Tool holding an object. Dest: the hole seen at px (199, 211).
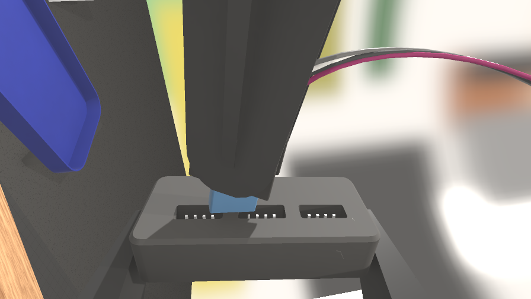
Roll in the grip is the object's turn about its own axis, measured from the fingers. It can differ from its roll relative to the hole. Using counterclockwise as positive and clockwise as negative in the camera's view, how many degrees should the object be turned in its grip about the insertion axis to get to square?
-30°

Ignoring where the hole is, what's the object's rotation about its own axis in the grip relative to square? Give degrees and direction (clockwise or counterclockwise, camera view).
30° counterclockwise

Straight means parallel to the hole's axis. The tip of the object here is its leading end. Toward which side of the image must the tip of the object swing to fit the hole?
Right

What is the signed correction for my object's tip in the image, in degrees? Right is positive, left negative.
9°

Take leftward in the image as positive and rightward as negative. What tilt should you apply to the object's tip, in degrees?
-9°

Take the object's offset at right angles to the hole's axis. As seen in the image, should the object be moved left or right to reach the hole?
Left

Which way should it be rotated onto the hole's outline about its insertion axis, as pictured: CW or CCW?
CW
